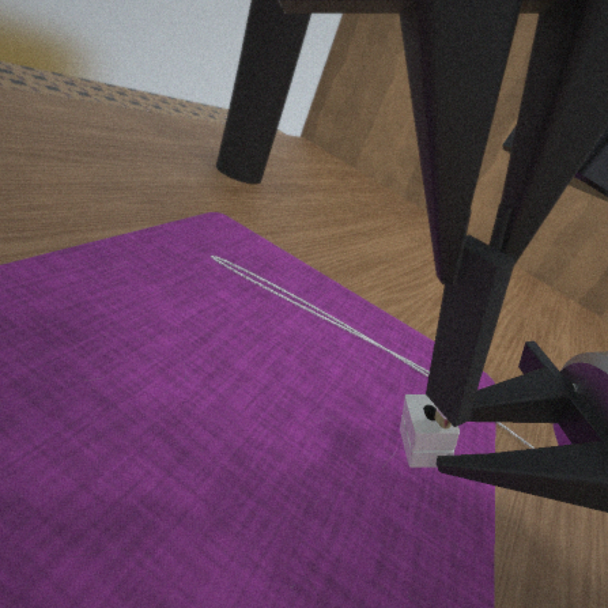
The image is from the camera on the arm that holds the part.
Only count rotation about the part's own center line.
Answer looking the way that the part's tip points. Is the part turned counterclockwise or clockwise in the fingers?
counterclockwise

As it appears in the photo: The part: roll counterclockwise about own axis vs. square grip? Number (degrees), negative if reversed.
23

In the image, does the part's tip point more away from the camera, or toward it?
away
